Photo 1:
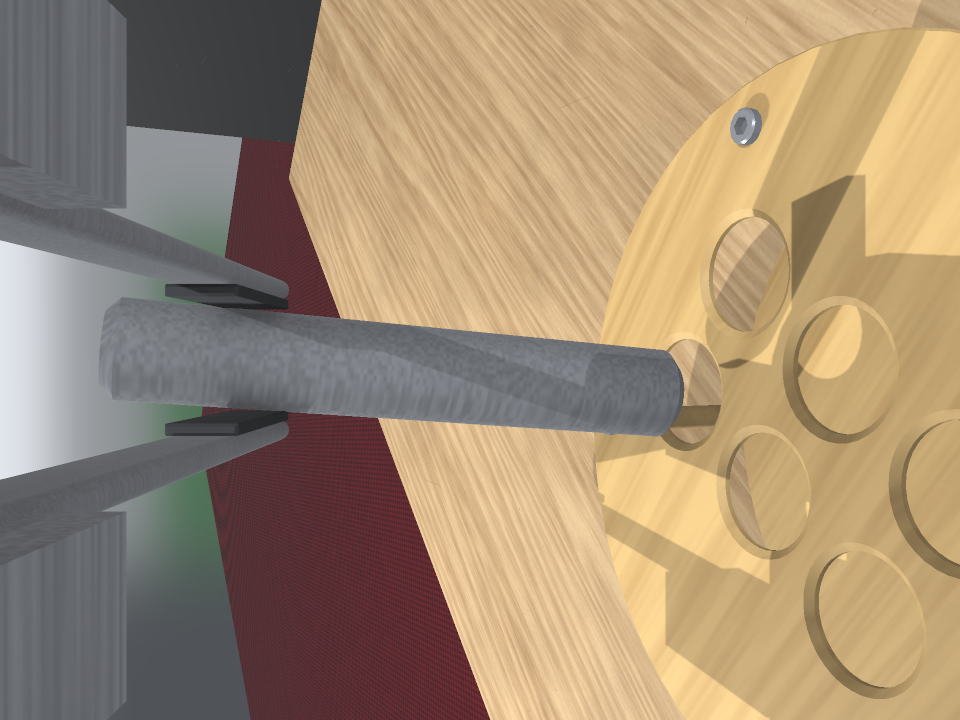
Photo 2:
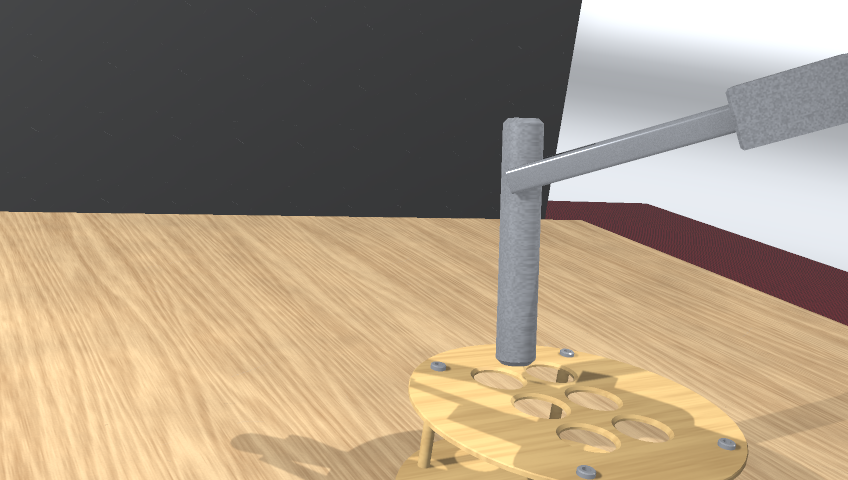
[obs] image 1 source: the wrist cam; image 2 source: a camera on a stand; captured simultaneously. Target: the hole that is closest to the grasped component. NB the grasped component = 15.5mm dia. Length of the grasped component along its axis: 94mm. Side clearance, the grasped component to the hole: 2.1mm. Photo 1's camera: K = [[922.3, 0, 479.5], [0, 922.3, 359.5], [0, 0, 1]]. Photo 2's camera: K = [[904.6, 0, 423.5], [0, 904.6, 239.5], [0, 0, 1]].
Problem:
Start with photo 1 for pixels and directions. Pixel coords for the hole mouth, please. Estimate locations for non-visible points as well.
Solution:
(682, 391)
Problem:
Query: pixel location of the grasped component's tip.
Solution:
(667, 393)
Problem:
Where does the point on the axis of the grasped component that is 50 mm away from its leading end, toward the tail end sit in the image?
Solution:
(393, 371)
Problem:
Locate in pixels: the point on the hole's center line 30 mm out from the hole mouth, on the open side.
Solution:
(543, 394)
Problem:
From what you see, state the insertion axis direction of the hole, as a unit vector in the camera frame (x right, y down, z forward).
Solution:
[0.90, 0.00, 0.44]
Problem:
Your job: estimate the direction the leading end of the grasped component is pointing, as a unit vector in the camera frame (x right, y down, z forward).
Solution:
[0.95, 0.08, 0.30]
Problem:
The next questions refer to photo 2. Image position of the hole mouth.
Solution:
(498, 377)
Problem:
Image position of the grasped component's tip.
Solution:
(515, 363)
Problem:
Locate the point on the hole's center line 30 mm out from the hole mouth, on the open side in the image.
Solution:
(511, 305)
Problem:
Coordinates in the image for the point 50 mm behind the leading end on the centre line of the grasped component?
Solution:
(519, 234)
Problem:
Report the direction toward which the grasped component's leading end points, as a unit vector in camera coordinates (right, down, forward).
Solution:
[-0.02, 0.99, 0.10]
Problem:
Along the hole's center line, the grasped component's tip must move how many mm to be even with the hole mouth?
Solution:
7.6 mm
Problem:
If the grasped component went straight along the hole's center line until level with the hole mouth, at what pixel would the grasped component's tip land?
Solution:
(512, 381)
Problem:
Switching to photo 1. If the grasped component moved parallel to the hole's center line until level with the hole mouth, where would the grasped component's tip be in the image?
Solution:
(701, 393)
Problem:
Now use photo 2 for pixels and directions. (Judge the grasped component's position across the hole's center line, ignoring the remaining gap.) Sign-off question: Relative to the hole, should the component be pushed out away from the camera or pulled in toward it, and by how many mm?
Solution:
Out away from the camera, 1.3 mm
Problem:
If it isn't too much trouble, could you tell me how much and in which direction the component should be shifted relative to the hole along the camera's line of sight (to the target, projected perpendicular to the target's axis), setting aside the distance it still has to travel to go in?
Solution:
1.3 mm away from the camera
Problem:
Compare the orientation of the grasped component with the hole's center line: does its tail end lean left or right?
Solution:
Left
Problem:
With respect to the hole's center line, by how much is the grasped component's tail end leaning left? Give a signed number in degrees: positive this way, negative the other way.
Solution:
7.5
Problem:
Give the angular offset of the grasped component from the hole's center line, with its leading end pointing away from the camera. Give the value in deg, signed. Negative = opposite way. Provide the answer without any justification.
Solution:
-6.7
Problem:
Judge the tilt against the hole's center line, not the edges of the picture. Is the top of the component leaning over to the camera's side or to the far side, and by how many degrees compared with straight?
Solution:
To the far side, 6.7 degrees.
